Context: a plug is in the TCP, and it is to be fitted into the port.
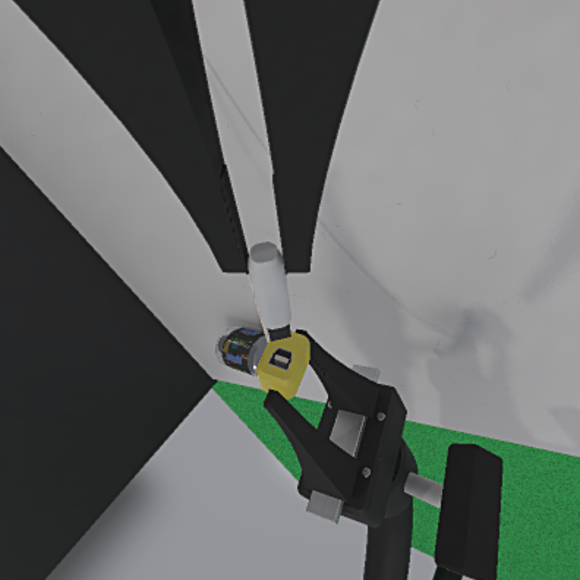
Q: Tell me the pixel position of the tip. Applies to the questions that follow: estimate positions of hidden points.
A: (279, 331)
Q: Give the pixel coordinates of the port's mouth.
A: (281, 358)
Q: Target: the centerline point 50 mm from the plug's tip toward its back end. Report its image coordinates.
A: (264, 254)
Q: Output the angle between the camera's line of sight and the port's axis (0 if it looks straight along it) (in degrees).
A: 22 degrees
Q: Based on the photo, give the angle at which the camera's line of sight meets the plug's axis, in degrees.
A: 26 degrees
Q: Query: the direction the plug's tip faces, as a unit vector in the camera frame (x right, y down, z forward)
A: [-0.03, 0.61, 0.79]
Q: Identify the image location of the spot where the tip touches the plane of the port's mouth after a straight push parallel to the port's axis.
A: (283, 360)
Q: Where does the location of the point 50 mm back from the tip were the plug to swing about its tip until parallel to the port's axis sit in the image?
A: (269, 256)
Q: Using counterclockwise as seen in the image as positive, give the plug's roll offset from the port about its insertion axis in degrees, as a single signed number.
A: 35
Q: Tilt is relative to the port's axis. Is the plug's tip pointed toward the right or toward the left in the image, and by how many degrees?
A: Toward the right, 2°
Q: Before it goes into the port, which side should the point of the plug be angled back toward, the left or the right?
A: It should be angled back toward the left.
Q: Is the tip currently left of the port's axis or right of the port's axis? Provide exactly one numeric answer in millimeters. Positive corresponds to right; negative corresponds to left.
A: 0.7
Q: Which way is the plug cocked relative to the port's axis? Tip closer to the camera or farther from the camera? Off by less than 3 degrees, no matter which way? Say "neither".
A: neither
